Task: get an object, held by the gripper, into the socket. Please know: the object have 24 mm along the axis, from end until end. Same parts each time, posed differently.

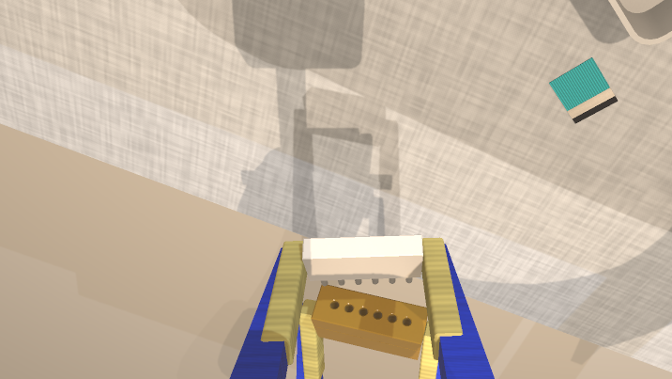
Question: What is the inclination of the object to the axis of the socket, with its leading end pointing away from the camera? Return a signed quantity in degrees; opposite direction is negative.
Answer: -2
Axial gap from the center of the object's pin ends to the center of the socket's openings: 24.1 mm

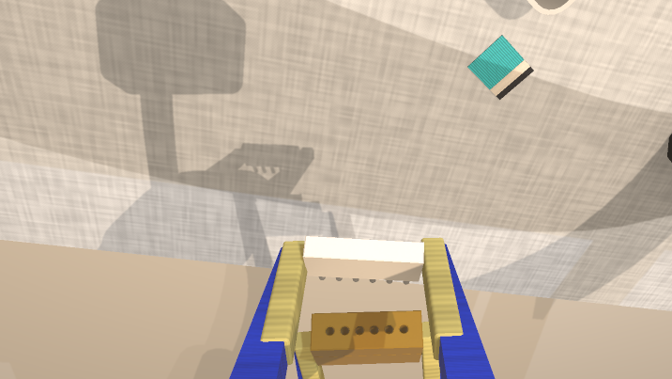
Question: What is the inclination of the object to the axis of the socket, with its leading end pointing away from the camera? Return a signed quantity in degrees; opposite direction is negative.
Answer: 2
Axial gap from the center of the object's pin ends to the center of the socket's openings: 28.4 mm

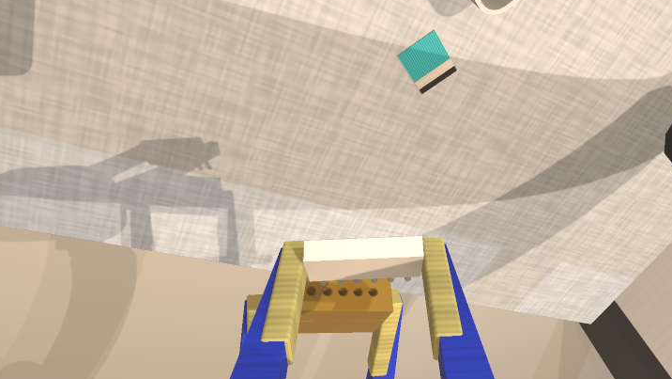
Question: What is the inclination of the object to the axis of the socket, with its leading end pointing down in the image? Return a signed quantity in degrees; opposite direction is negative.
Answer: -3
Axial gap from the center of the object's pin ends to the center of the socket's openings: 13.9 mm

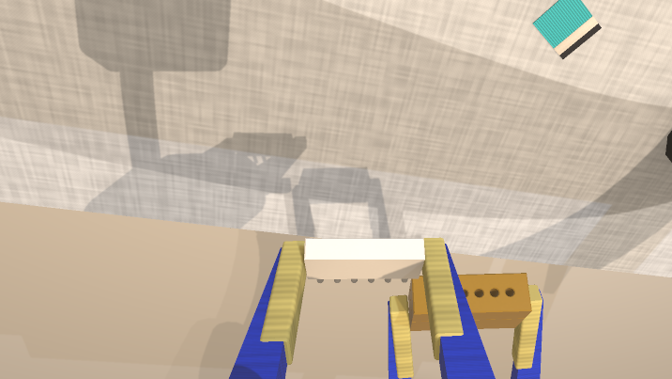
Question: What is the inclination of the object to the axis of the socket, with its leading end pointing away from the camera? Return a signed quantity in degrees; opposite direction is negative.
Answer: -3
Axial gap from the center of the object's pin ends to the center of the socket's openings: 12.5 mm

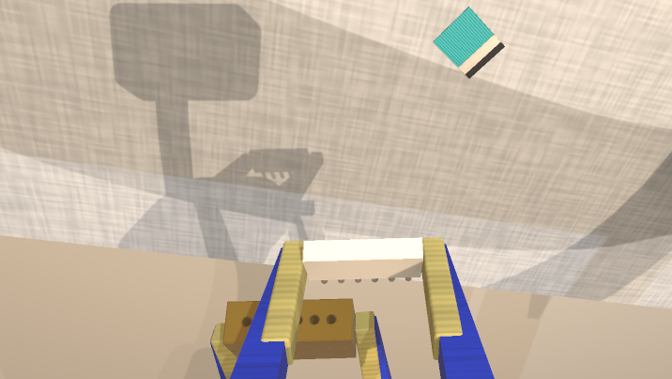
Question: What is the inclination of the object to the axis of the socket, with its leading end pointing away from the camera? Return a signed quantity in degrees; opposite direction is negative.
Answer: 1
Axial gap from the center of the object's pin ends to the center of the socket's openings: 6.2 mm

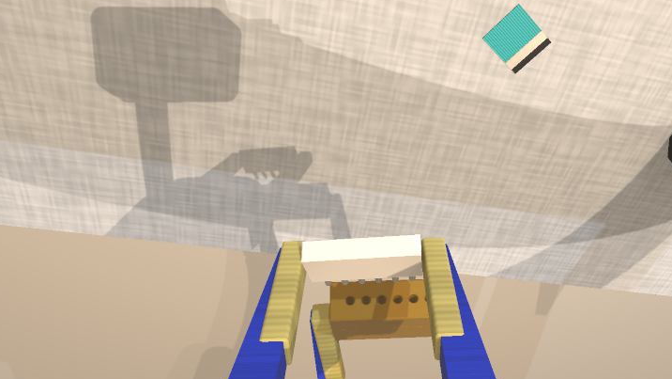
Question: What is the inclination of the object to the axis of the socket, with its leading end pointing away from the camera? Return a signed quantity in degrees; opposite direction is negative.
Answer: 0
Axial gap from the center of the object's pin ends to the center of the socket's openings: 11.8 mm
